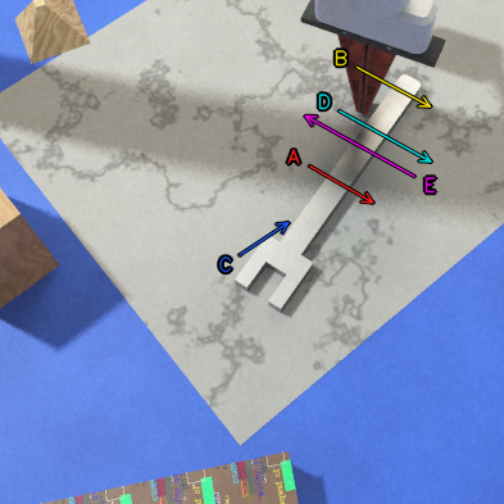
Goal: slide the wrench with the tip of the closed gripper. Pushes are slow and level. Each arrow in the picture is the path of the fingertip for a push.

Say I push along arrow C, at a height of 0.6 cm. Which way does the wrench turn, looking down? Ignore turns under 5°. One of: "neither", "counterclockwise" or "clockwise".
neither
